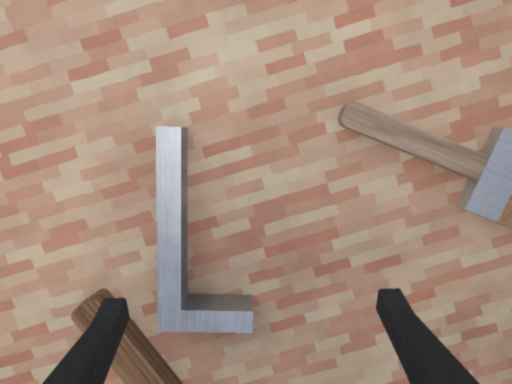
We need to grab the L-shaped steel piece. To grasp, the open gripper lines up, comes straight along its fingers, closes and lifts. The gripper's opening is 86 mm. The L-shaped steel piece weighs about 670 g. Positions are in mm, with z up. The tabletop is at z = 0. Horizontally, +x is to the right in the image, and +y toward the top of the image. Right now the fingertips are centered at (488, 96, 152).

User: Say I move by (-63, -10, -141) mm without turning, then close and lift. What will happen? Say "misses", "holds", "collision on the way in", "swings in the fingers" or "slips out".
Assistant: holds

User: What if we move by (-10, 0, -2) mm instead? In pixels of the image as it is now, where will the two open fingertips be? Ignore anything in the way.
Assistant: (100, 305) and (345, 296)
